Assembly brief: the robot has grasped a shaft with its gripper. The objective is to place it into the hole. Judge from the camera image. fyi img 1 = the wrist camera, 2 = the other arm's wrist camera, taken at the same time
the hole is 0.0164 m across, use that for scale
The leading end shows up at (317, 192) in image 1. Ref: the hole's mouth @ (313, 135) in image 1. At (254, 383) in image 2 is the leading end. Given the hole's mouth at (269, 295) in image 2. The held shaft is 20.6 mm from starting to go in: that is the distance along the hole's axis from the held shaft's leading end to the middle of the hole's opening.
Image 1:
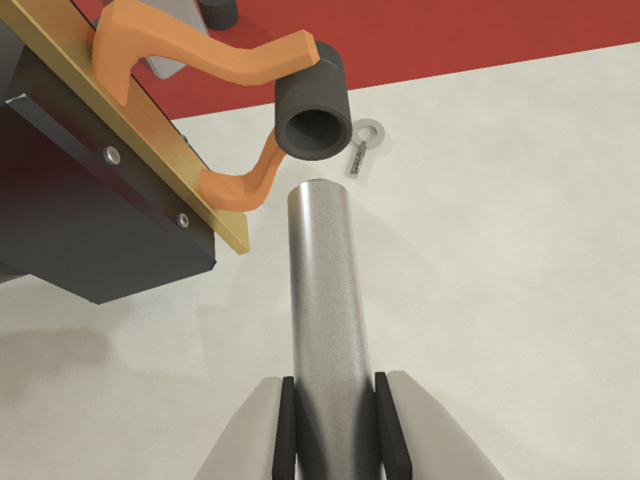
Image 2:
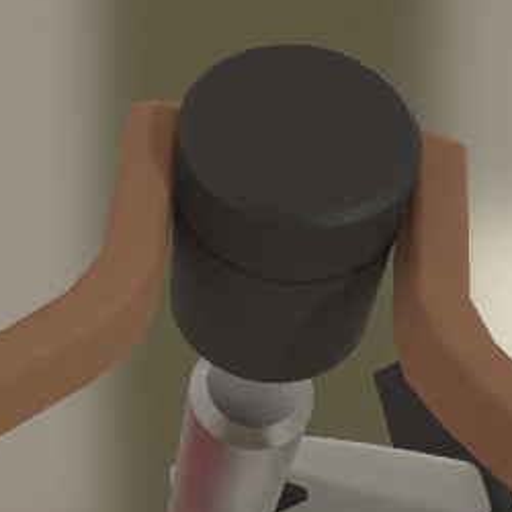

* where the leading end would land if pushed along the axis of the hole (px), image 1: (313, 135)
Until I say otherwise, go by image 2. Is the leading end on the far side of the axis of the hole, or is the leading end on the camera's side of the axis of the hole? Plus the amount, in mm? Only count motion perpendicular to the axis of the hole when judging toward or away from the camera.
0 mm
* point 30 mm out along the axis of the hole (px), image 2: (247, 418)
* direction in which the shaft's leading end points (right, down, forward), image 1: [-0.07, -0.88, 0.47]
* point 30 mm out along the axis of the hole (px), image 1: (319, 223)
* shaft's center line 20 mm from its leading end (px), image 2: (235, 451)
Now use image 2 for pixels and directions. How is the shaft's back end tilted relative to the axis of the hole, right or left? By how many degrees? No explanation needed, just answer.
2 degrees left
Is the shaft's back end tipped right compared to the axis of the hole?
no
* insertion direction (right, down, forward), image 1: [-0.06, -0.86, 0.51]
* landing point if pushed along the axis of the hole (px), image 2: (270, 294)
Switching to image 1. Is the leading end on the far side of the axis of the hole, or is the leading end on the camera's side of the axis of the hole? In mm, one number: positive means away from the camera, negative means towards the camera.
0
